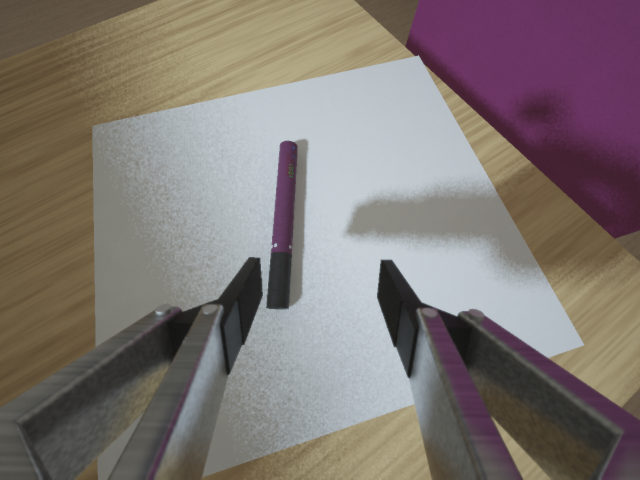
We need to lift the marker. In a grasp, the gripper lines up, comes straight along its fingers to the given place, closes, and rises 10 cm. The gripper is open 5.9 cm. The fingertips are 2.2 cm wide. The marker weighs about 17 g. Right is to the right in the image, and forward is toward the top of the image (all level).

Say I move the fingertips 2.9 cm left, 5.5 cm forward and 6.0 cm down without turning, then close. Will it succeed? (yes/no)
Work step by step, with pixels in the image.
Open fingertips: (244, 222) and (320, 224)
Their height above the table: 1.2 cm
Way in: clear.
The fingers overlap it by 1.4 cm from their tips.
Width at the pads: 1.5 cm
Once gripped, the pads press on it head-on.
Weight: about 17 g
Center of mass: (283, 219)
The pads can hold that.
Answer: yes

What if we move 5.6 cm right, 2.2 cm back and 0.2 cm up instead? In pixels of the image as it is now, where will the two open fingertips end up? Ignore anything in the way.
(375, 322) and (500, 324)

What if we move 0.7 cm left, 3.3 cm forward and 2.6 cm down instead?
(263, 234) and (355, 235)

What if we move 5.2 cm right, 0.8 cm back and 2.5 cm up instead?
(375, 283) and (520, 285)

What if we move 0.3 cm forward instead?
(262, 270) and (378, 272)
